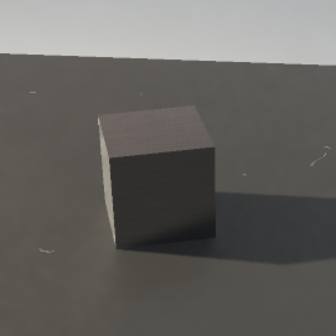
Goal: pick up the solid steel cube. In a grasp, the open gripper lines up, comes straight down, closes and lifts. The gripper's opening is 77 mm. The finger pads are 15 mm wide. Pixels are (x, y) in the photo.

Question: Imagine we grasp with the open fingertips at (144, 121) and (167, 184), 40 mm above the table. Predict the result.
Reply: It's held firmly, and lifts cleanly.
